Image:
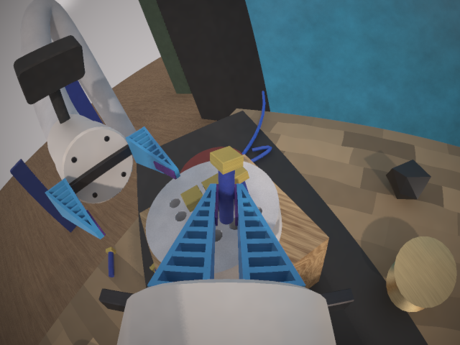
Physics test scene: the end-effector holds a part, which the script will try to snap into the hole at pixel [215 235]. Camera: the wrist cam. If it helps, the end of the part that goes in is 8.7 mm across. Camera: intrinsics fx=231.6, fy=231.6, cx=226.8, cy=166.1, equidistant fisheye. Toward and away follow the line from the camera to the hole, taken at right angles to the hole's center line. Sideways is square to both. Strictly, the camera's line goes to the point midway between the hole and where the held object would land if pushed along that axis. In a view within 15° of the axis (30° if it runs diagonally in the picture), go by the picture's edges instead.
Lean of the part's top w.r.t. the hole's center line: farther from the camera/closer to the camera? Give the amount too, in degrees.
farther, 1°

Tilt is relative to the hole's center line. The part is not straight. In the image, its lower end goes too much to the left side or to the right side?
left

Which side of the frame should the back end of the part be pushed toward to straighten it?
Left

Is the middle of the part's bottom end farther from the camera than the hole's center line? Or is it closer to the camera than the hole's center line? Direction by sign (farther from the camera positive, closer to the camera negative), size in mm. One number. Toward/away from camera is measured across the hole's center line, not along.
0

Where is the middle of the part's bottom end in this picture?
(226, 219)

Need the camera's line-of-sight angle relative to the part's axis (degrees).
42°

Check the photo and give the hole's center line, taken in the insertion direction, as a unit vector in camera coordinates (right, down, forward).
[0.26, 0.71, 0.66]

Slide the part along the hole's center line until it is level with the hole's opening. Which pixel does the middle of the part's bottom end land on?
(230, 226)

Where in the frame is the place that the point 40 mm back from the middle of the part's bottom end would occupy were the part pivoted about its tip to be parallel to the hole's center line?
(205, 175)
